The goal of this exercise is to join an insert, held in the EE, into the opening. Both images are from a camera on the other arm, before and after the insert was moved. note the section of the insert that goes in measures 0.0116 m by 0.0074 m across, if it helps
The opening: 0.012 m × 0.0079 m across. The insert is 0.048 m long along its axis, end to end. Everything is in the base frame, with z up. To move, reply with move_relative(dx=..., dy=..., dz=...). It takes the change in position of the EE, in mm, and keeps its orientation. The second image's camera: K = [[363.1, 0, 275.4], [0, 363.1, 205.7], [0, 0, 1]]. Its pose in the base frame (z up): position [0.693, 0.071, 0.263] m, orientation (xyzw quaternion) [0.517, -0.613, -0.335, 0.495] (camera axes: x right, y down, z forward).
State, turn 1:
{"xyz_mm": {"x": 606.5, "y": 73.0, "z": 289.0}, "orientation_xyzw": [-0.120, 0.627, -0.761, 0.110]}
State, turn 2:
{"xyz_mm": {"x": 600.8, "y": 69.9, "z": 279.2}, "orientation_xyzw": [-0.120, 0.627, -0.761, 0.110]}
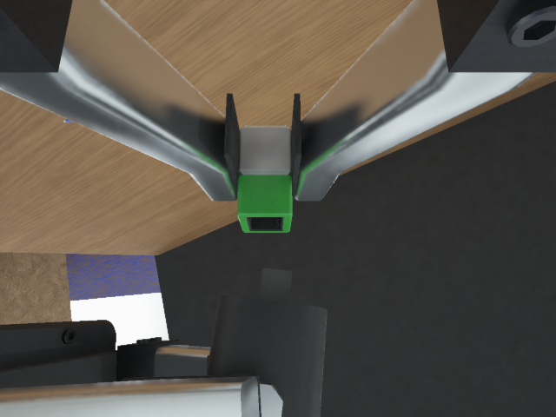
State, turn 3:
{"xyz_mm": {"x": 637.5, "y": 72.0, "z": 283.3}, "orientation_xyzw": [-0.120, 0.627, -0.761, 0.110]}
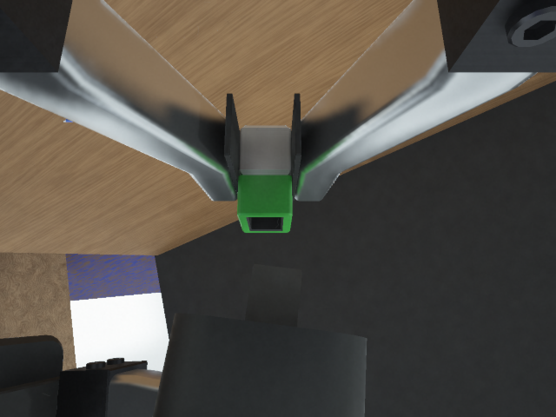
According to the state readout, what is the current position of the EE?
{"x": 637.5, "y": 72.0, "z": 283.3}
